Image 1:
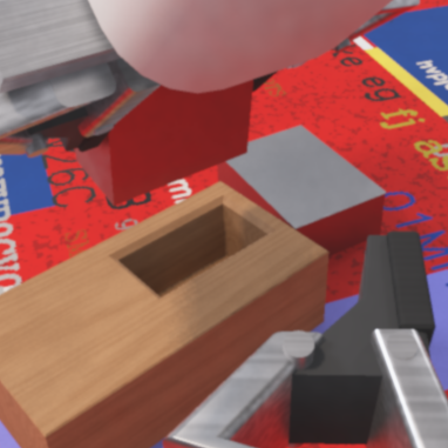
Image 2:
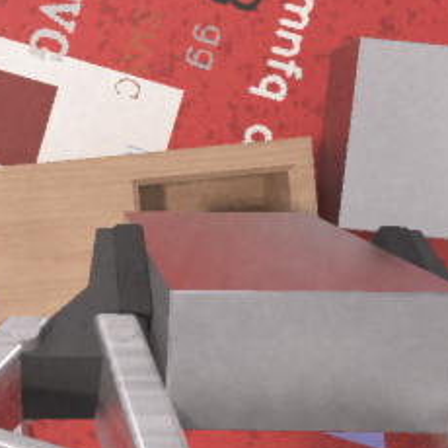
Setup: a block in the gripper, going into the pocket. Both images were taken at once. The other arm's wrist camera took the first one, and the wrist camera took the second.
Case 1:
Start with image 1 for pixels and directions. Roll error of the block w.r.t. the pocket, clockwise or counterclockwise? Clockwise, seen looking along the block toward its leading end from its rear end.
Clockwise

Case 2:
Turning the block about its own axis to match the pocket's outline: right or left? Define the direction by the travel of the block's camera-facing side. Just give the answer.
Right

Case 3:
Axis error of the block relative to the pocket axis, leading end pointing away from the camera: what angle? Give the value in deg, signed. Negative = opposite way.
6.6

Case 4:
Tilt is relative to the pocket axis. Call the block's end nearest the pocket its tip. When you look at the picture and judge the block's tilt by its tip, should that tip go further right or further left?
The tip should go further right.

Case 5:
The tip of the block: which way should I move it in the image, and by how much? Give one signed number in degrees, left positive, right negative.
-4.0°

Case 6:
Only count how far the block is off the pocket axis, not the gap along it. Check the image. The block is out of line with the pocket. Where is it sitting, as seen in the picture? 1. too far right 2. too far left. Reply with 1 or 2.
2

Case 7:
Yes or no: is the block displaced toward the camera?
Yes

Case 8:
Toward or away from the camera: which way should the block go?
Away from the camera
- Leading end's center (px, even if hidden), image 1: (163, 157)
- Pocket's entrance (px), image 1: (194, 242)
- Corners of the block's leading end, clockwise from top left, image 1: (78, 161), (205, 116), (244, 153), (114, 205)
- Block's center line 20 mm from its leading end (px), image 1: (162, 99)
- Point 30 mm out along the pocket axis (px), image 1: (188, 167)
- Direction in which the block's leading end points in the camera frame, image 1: [-0.09, 0.73, 0.67]
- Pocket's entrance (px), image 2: (218, 218)
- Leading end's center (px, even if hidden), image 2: (213, 257)
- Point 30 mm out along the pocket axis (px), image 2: (248, 226)
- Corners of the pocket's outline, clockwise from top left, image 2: (138, 185), (290, 170), (297, 250), (146, 265)
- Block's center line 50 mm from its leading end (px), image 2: (289, 337)
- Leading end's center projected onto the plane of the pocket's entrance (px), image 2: (178, 239)
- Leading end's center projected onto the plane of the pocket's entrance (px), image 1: (174, 266)

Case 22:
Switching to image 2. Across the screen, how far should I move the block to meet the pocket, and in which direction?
12 mm to the right

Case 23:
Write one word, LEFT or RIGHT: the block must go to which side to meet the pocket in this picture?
RIGHT
